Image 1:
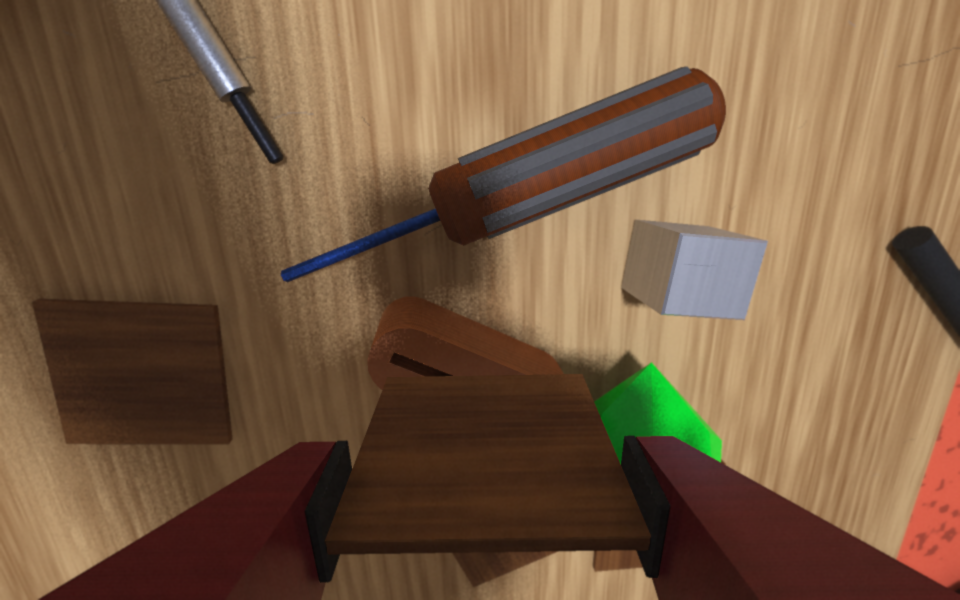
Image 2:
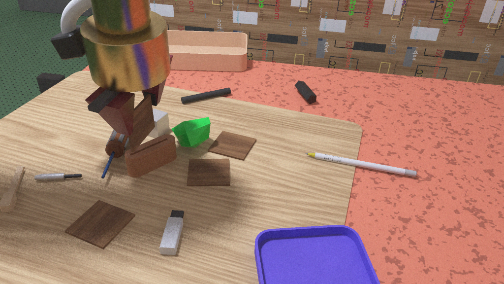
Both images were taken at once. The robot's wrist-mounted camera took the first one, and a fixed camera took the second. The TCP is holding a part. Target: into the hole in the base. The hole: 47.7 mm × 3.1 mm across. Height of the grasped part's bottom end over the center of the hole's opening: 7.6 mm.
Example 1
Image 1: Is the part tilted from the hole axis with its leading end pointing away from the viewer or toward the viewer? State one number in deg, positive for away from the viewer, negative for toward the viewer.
-2
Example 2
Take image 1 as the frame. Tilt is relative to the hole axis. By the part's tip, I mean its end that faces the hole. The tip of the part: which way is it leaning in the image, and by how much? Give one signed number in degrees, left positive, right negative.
-6°
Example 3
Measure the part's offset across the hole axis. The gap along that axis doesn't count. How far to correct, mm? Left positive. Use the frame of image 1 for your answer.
2.8 mm
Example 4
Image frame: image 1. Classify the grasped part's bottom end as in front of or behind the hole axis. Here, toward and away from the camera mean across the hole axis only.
In front
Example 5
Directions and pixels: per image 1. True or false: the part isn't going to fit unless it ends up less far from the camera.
False
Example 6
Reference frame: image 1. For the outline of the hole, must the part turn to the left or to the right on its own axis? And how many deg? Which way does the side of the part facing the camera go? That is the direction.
Right, 28°
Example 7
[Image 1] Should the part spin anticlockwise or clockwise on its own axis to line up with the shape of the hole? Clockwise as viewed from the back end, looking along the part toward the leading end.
Clockwise
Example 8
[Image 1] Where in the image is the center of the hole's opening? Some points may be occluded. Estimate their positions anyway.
[475, 391]
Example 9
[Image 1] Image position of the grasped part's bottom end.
[484, 380]
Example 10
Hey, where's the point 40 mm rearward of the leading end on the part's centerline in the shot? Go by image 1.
[487, 511]
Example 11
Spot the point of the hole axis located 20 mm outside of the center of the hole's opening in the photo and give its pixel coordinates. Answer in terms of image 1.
[483, 435]
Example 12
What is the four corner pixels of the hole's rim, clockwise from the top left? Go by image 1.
[393, 352], [554, 416], [549, 425], [389, 362]
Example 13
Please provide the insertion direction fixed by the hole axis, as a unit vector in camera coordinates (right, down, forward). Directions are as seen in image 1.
[-0.10, -0.30, 0.95]
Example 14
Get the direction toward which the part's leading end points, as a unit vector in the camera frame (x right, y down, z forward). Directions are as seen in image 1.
[0.00, -0.35, 0.94]
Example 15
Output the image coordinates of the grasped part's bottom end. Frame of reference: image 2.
[143, 138]
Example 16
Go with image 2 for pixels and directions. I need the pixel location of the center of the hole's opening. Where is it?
[149, 146]
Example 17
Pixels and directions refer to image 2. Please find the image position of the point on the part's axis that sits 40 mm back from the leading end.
[138, 110]
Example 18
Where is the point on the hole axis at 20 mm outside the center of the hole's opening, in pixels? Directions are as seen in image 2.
[147, 131]
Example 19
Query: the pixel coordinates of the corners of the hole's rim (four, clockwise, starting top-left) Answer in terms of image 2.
[129, 154], [166, 138], [167, 139], [130, 155]
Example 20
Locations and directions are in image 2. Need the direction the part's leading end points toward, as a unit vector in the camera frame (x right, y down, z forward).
[-0.05, 0.75, 0.66]
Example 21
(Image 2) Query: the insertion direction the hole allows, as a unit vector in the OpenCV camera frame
[-0.03, 0.82, 0.58]
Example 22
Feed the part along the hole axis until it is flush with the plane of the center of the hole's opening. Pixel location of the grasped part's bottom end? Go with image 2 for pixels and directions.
[144, 144]
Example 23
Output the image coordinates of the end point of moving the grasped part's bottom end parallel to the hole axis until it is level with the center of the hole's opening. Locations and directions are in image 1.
[481, 366]
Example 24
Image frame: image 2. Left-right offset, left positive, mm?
4.8 mm
